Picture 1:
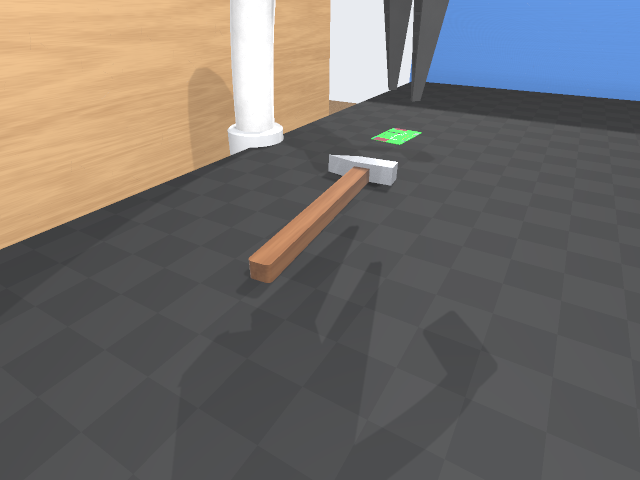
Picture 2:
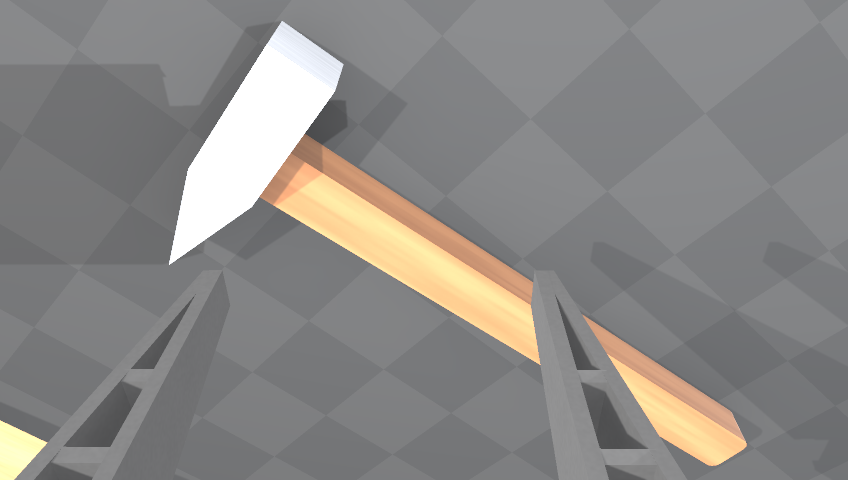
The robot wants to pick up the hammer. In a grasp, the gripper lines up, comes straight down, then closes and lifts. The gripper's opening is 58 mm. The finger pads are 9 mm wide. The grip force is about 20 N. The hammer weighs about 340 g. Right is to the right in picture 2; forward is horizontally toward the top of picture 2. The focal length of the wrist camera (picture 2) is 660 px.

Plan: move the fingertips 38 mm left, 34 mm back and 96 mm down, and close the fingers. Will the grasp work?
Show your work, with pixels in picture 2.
Open fingertips: (205, 188) and (375, 188)
Their height above the table: 14 mm
Way in: a finger hits the hammer at (199, 213).
Answer: No.
